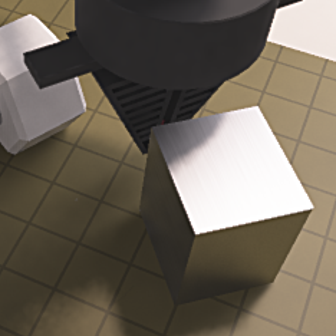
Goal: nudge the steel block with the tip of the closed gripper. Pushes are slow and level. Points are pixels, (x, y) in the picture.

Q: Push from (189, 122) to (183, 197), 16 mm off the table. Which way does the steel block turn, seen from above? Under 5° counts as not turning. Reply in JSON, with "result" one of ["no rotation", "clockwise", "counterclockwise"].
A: {"result": "counterclockwise"}
